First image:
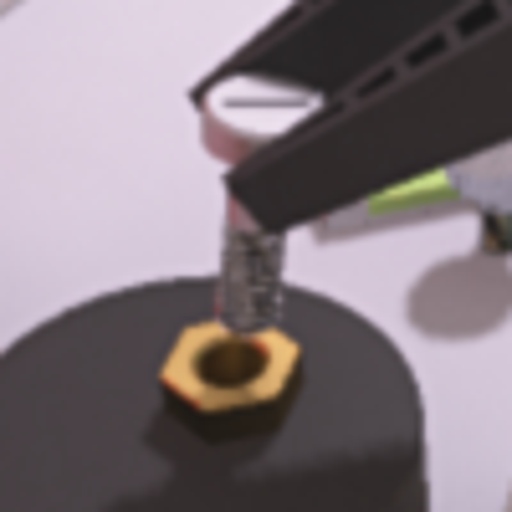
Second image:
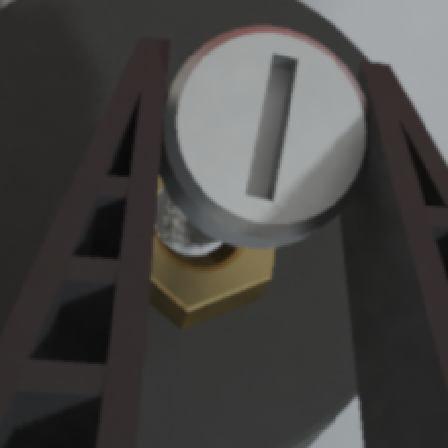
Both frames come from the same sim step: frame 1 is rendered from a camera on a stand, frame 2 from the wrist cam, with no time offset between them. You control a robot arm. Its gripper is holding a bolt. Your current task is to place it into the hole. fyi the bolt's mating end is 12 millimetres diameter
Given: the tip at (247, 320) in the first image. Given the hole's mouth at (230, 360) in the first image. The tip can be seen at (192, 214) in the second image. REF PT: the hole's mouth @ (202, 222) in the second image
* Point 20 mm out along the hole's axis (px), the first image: (221, 286)
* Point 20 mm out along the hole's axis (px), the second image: (218, 170)
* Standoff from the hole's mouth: 12.2 mm
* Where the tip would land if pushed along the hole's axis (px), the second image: (184, 243)
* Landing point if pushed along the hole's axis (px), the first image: (252, 364)
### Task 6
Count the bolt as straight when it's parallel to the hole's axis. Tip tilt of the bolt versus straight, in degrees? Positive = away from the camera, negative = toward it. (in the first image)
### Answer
-7°
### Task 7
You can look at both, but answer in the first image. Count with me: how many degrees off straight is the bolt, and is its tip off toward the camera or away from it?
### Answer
7 degrees, toward the camera.
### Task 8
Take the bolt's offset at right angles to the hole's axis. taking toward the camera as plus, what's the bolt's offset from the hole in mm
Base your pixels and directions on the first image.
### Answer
+2.0 mm
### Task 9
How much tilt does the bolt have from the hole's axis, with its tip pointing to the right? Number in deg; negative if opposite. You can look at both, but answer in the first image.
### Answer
-9
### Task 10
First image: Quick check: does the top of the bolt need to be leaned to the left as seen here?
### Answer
Yes.
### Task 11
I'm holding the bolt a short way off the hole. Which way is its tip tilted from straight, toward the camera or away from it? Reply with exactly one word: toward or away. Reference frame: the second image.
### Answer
away
